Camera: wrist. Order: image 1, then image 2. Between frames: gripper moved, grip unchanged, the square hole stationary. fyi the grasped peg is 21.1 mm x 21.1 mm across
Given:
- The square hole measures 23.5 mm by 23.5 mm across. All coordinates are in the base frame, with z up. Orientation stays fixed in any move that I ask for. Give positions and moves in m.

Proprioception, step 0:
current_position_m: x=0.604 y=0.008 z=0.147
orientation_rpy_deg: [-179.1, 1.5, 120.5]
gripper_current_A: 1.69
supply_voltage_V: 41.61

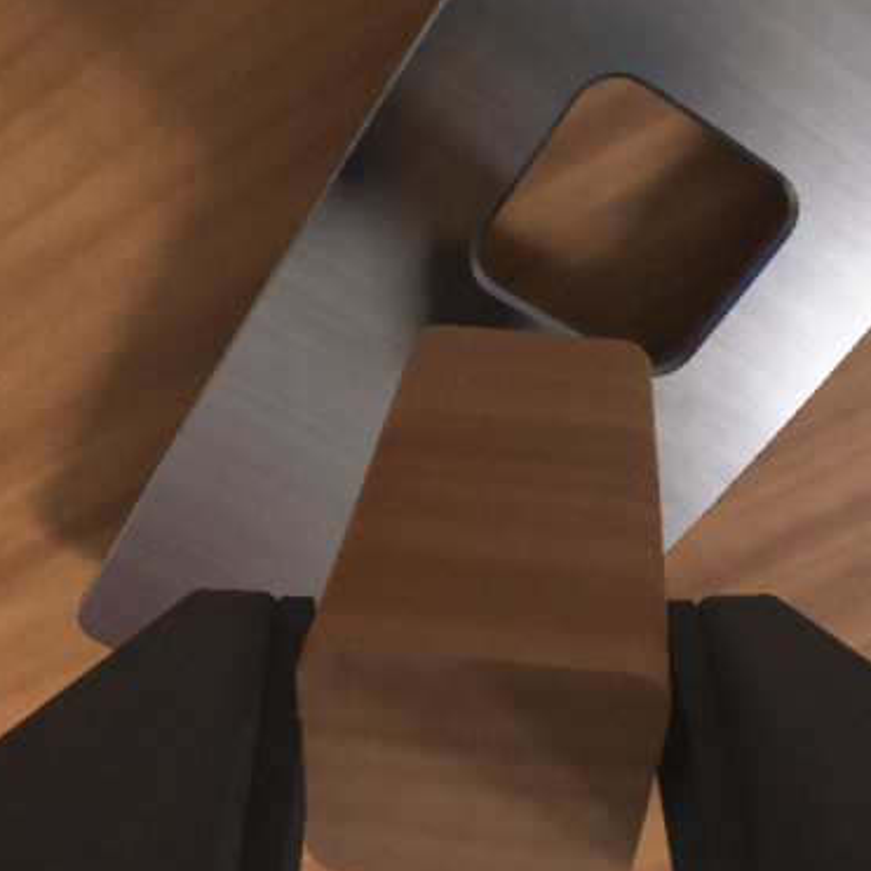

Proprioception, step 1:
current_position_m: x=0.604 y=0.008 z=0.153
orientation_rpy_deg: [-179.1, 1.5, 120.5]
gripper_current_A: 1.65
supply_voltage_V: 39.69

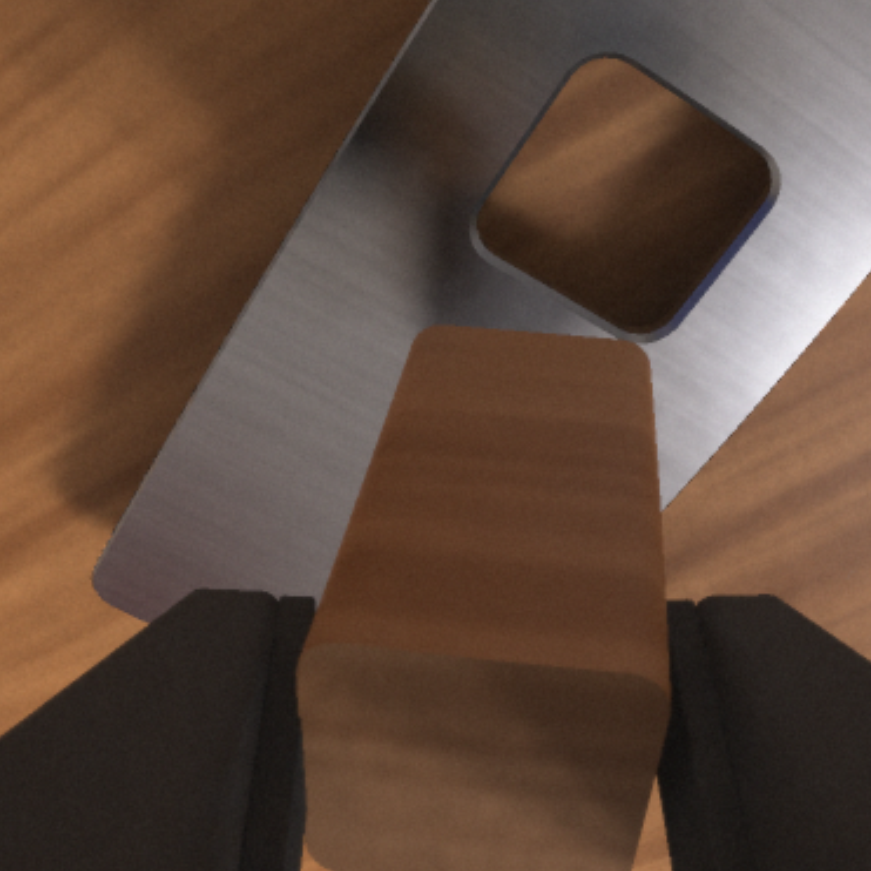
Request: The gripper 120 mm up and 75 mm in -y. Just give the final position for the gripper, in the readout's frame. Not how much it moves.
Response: x=0.604 y=-0.067 z=0.273
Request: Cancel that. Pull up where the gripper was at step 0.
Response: x=0.604 y=0.008 z=0.147
